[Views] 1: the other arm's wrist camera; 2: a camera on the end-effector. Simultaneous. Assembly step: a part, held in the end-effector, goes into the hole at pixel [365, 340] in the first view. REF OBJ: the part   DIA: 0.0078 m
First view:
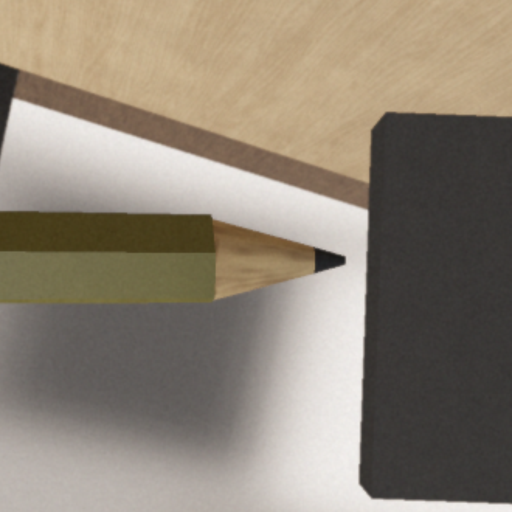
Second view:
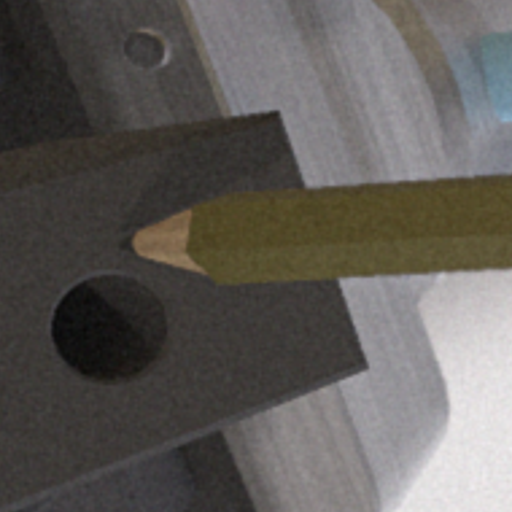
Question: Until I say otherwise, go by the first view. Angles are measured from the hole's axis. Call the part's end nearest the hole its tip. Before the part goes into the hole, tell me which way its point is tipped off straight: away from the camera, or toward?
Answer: Away
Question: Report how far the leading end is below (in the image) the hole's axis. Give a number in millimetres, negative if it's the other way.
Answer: -6.9
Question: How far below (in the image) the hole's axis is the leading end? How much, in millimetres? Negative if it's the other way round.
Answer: -6.9
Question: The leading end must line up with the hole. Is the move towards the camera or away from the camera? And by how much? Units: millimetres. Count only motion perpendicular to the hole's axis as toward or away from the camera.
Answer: away, 1.4 mm
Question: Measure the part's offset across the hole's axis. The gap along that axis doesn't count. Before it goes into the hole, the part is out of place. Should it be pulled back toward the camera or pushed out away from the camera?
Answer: Pushed out
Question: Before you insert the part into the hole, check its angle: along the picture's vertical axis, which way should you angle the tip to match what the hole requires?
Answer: Down
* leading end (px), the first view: [345, 260]
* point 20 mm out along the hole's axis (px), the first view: [141, 332]
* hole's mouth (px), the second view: [113, 327]
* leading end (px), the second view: [121, 244]
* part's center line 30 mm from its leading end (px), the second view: [403, 227]
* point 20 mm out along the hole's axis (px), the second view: [235, 325]
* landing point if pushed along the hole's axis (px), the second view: [109, 245]
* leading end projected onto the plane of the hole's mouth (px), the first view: [367, 261]
